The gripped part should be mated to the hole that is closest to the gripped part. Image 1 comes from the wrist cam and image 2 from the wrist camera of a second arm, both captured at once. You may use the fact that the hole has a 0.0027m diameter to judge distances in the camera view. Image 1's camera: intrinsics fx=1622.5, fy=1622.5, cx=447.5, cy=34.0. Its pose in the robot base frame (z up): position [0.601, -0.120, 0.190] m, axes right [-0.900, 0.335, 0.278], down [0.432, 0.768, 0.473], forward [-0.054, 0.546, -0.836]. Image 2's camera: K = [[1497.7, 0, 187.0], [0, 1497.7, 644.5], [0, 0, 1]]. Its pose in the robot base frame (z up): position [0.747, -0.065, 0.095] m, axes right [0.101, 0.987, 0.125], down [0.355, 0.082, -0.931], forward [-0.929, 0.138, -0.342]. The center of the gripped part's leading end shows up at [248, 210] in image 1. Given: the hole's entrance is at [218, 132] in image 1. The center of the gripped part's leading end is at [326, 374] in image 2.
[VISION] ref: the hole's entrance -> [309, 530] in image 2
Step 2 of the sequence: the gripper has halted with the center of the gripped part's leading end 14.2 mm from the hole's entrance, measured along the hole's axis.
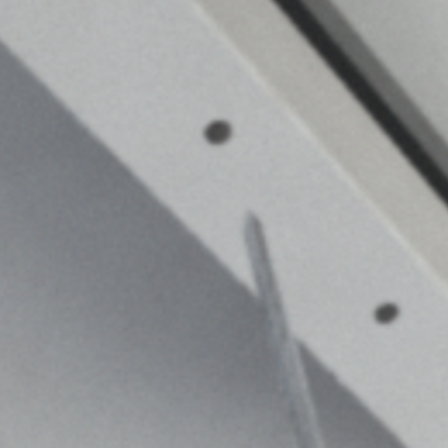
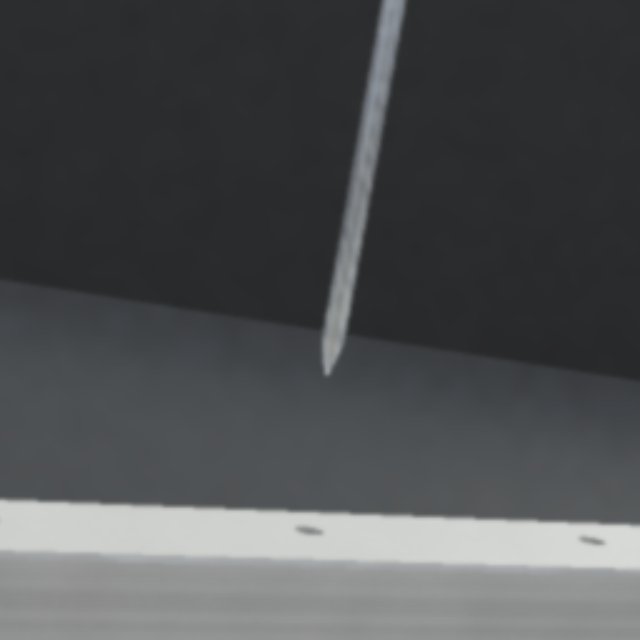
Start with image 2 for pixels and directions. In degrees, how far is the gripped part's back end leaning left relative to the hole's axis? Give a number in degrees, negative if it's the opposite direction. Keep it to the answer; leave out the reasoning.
-1

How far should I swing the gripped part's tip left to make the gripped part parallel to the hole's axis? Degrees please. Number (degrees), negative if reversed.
-1

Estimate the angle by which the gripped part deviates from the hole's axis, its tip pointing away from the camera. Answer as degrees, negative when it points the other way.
2

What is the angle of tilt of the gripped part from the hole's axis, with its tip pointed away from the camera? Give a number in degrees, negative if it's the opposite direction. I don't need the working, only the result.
2
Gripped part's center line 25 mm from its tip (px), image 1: [299, 406]
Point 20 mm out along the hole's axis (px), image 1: [255, 256]
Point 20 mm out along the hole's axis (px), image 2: [344, 310]
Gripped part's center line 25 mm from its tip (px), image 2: [380, 75]
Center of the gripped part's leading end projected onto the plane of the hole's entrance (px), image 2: [302, 528]
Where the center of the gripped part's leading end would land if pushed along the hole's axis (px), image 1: [222, 125]
